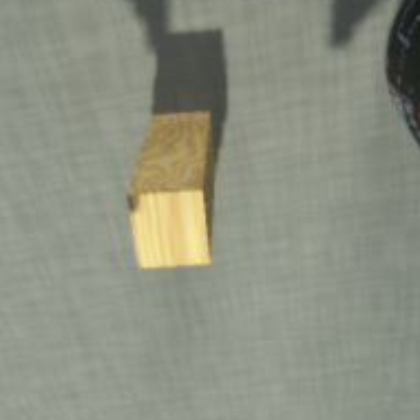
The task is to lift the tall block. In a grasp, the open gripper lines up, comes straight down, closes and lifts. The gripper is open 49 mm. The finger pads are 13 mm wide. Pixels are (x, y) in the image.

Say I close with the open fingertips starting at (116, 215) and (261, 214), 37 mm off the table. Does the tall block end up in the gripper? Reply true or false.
true
